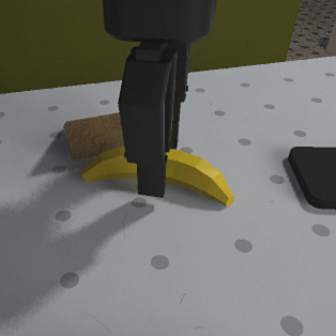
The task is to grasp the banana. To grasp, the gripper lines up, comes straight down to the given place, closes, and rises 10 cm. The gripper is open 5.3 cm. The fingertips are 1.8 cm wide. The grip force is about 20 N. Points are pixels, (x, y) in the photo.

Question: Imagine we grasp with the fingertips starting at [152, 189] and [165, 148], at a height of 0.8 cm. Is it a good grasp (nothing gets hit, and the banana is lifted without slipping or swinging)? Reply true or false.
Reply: true
